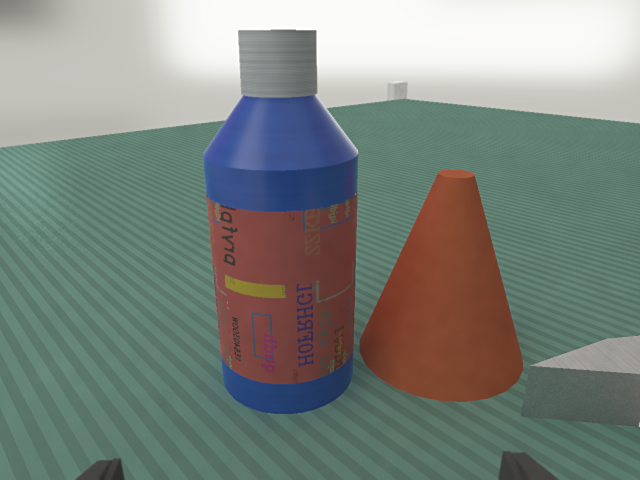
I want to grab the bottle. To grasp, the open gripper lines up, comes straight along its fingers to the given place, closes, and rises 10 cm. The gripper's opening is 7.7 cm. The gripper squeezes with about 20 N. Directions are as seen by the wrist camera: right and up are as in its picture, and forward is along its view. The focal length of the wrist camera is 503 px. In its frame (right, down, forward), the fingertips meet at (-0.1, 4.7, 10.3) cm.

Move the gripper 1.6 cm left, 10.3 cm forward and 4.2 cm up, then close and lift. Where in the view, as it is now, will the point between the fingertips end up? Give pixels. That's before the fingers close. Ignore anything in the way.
(278, 252)

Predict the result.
It's held firmly, and lifts cleanly.
